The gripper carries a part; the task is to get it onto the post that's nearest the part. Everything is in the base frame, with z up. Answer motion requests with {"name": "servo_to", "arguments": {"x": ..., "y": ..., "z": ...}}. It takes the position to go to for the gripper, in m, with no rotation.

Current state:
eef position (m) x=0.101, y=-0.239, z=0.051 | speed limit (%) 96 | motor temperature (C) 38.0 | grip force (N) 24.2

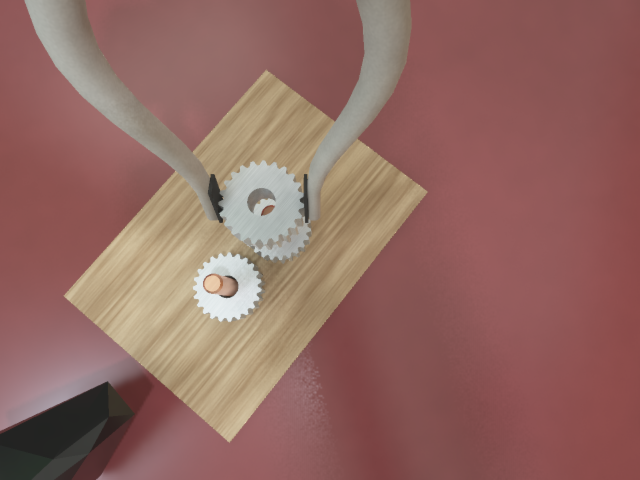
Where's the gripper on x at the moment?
0.101
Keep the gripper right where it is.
{"name": "servo_to", "arguments": {"x": 0.101, "y": -0.239, "z": 0.051}}
